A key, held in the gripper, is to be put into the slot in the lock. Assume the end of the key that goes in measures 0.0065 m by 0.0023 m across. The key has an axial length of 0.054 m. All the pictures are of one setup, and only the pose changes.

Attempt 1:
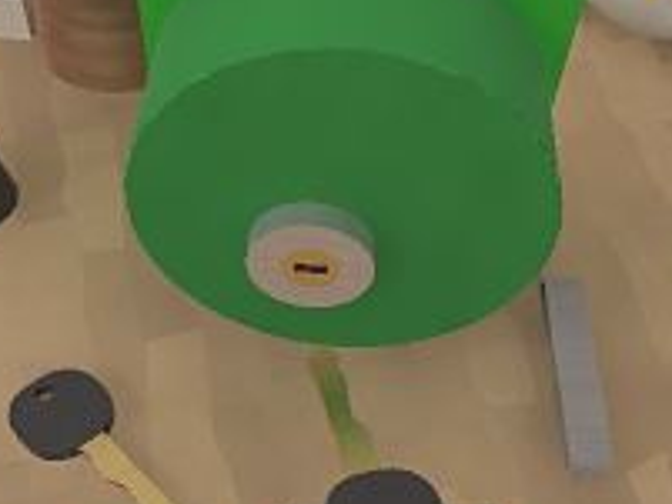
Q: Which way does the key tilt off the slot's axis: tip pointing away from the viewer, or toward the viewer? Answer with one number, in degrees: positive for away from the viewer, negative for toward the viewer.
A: +12.4
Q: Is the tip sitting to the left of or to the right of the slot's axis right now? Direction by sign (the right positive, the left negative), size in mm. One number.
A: +3
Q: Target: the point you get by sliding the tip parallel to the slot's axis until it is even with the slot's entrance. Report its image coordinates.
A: [324, 283]

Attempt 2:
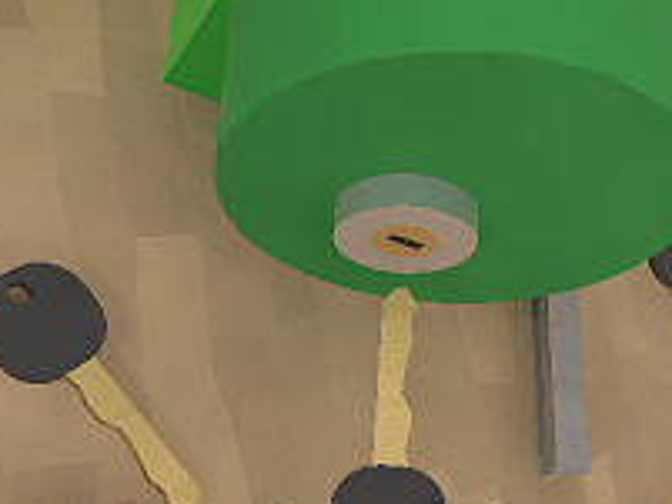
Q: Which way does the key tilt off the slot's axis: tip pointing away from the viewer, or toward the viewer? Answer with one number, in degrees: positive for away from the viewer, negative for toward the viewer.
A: -1.9
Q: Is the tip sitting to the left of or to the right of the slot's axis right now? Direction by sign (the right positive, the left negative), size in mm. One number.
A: -1
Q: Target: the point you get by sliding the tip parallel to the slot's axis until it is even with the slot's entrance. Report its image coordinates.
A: [402, 253]

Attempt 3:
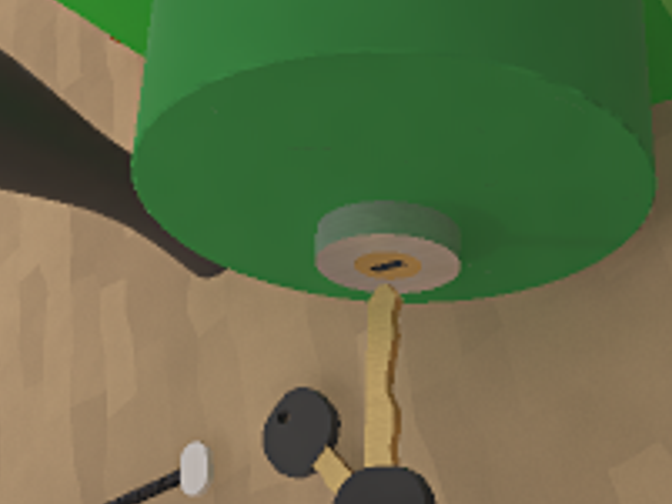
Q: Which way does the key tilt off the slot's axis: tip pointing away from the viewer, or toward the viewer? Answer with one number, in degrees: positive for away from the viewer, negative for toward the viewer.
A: -3.0
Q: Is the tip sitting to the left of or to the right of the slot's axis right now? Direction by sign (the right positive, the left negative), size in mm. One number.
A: 0
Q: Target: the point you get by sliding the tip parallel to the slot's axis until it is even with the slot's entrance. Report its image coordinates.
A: [386, 268]

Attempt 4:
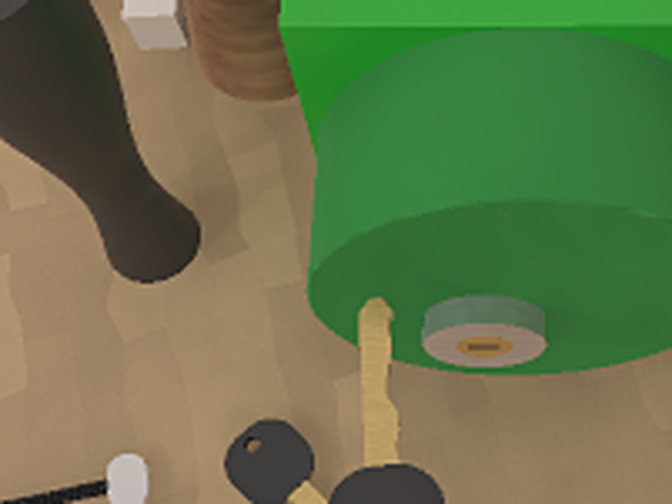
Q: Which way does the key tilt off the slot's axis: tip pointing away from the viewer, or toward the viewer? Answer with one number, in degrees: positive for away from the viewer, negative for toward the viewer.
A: +4.3
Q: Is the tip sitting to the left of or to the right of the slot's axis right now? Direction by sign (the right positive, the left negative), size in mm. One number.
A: -22
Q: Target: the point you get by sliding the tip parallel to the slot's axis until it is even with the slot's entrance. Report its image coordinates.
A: [375, 299]

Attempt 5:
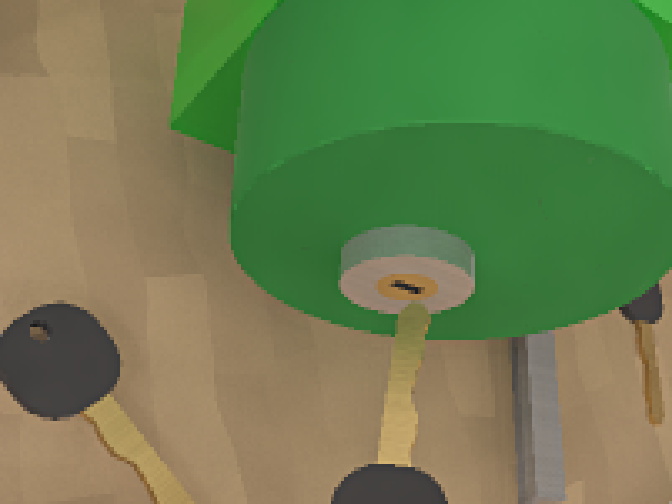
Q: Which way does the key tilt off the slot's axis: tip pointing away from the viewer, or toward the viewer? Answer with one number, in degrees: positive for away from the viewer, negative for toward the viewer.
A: +4.9
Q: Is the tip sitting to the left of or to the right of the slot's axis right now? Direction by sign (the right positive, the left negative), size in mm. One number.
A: +2
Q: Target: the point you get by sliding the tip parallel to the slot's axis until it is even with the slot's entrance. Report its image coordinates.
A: [417, 281]

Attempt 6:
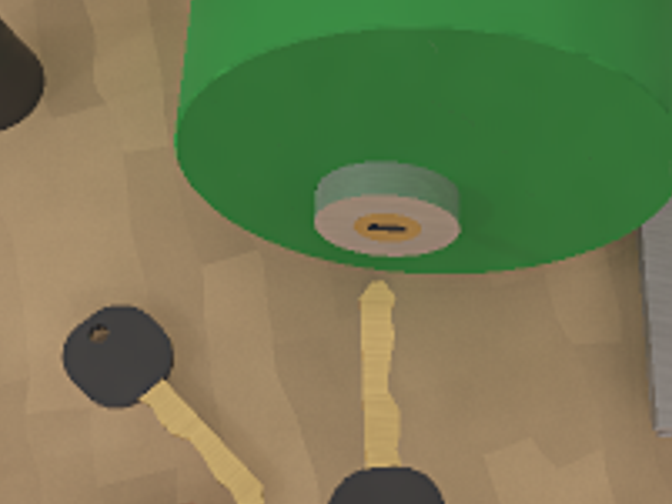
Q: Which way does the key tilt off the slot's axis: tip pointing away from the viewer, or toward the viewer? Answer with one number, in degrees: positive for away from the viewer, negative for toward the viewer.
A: -4.2
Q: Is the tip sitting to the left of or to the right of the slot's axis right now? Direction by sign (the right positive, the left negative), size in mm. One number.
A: -1
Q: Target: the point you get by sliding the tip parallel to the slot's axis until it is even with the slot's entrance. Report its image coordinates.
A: [380, 229]
